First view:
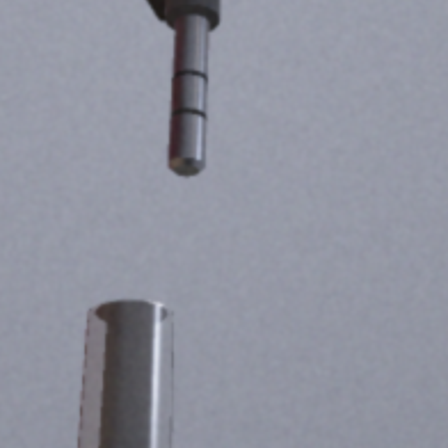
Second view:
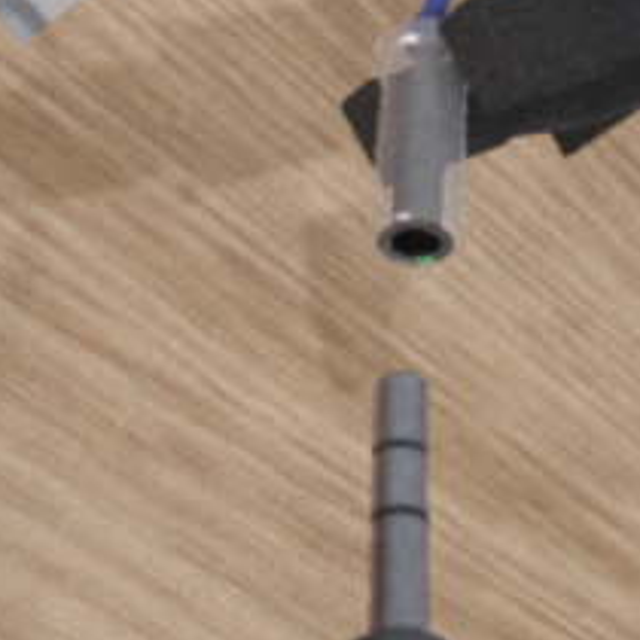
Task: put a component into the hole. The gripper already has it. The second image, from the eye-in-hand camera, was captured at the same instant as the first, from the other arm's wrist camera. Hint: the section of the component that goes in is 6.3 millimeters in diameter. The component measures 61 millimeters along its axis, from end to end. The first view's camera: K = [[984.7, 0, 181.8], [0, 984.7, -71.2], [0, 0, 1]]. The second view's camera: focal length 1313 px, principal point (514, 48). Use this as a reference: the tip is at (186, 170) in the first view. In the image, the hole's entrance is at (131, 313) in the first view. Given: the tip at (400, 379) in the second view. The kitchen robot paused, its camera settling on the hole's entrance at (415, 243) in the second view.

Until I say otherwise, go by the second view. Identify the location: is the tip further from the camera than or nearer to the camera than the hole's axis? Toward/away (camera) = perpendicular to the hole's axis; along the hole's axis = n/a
nearer

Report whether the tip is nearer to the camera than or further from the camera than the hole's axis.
nearer

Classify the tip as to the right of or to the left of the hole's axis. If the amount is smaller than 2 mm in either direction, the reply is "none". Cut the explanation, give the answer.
none

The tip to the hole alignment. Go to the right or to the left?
right

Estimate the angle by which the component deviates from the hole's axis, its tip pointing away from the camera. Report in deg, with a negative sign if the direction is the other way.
0

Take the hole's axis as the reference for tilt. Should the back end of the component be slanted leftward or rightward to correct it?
It should be slanted leftward.

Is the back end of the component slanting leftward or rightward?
It slants rightward.
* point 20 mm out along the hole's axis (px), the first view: (137, 185)
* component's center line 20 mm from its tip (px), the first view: (190, 66)
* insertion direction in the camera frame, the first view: [-0.01, 0.76, -0.65]
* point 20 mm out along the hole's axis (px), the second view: (408, 376)
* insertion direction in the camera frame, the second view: [0.00, -0.73, 0.68]
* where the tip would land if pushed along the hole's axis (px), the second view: (411, 198)
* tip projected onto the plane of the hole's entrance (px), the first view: (184, 330)

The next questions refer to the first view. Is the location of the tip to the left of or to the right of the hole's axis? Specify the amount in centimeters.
right, 0.79 cm

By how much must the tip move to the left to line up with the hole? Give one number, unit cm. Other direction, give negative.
0.79
